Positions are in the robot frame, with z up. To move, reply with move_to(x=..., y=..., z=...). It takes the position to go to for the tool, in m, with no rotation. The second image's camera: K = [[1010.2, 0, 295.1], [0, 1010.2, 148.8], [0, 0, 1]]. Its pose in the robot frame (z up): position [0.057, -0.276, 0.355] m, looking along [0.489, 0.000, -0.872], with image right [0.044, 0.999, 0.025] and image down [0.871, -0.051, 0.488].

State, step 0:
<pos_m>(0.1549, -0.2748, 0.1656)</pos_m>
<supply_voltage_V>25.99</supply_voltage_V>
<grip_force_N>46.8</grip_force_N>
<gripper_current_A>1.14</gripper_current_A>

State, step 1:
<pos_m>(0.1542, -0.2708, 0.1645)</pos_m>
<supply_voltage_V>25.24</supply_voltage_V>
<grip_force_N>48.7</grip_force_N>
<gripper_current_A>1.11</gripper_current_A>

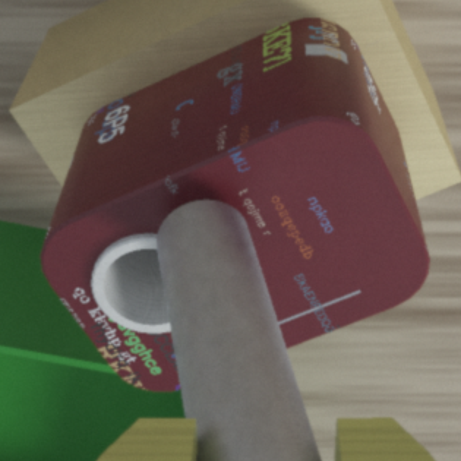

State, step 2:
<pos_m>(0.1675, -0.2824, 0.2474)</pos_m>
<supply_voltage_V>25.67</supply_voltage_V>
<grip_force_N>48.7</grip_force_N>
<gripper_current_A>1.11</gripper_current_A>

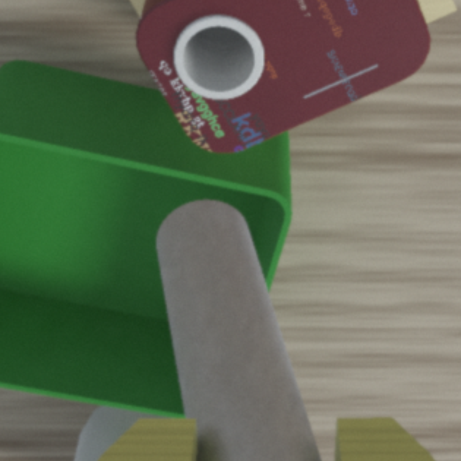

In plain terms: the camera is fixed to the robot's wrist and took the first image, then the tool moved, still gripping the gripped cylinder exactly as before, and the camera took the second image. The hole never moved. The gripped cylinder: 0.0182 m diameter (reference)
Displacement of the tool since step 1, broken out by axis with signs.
(0.0133, -0.0116, 0.0829)

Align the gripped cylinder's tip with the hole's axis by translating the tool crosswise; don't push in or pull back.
move_to(x=0.1674, y=-0.2828, z=0.2474)

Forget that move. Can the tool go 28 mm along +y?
move_to(x=0.1675, y=-0.2544, z=0.2474)
